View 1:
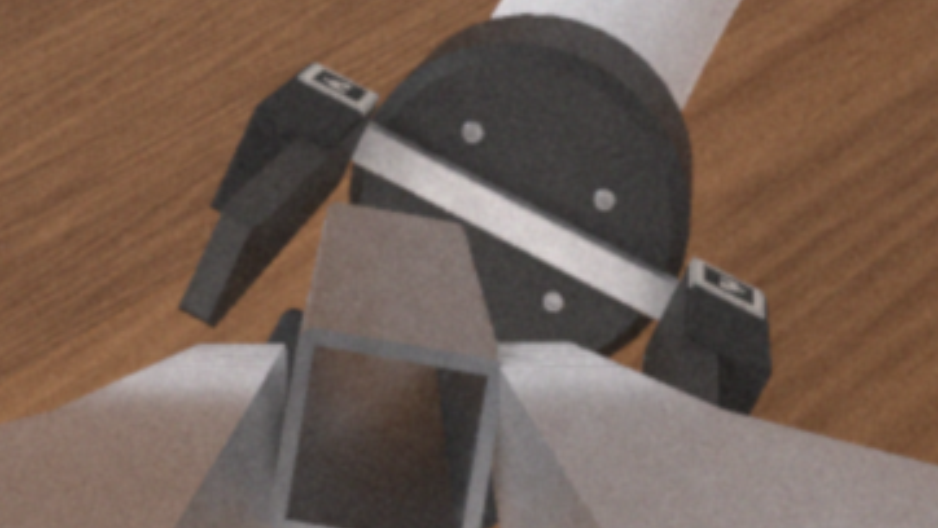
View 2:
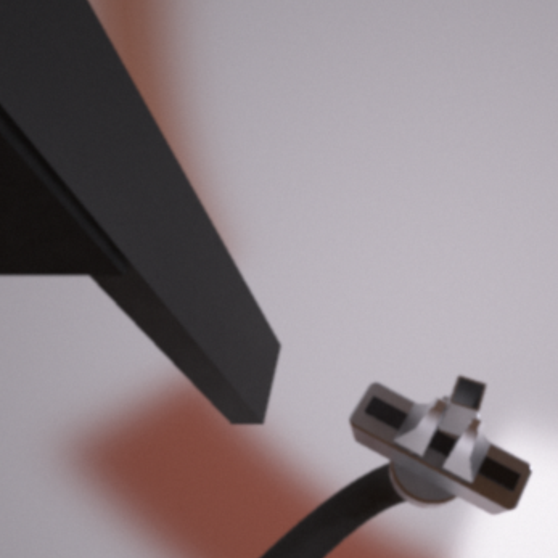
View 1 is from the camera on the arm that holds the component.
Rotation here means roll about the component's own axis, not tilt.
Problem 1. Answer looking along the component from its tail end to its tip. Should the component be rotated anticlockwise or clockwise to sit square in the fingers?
anticlockwise
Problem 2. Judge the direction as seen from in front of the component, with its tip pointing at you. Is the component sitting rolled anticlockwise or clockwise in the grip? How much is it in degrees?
anticlockwise, 10°
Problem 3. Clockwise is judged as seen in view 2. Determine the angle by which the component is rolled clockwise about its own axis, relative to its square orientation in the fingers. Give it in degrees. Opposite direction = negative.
-10
